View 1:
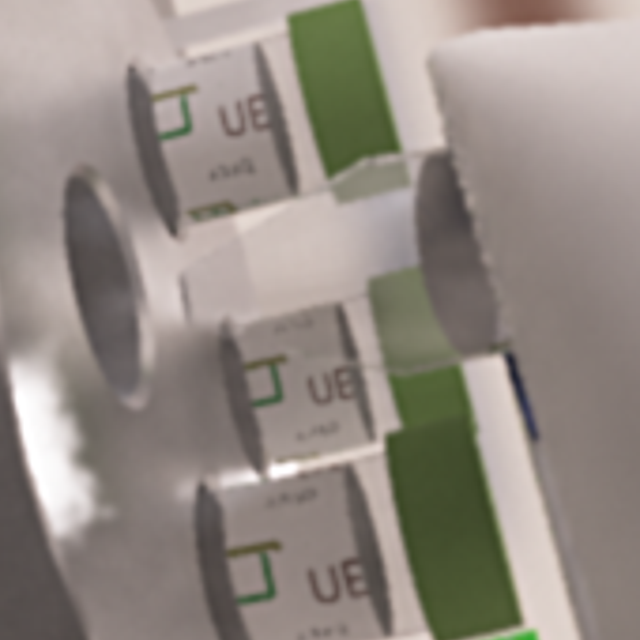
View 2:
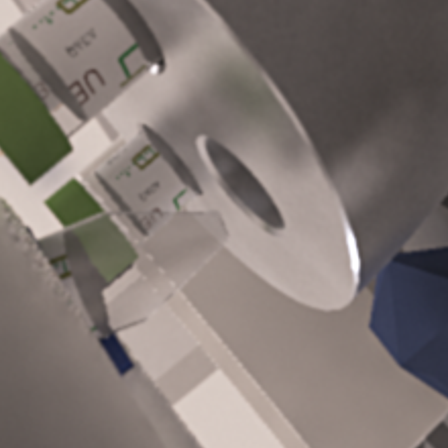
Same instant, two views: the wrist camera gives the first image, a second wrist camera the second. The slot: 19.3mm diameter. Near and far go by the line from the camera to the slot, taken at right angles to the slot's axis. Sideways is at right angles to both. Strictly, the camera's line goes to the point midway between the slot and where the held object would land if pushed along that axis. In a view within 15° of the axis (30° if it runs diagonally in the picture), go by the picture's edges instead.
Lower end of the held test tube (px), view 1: [184, 299]
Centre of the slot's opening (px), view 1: [111, 284]
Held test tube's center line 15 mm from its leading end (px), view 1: [369, 269]
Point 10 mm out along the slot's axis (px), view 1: [226, 258]
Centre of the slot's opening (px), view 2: [240, 187]
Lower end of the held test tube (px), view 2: [224, 225]
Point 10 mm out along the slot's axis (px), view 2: [194, 229]
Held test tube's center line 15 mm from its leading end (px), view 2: [131, 263]
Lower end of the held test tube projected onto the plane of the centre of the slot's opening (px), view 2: [257, 193]
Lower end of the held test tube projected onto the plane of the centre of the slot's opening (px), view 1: [99, 318]

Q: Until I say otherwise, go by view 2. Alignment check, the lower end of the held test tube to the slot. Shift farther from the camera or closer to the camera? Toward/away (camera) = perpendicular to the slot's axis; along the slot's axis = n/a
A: Farther

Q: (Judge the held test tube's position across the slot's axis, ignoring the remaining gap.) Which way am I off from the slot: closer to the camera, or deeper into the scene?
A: Closer to the camera.

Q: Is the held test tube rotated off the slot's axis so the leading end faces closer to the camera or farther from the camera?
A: Closer

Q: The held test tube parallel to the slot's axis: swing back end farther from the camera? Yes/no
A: No

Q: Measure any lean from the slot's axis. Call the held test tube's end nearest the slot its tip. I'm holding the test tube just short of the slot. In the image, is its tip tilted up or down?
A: Down

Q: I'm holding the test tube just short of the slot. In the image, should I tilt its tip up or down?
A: Up

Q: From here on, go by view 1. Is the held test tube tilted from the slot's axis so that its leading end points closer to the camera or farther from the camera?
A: Closer

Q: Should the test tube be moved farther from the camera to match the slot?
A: Yes
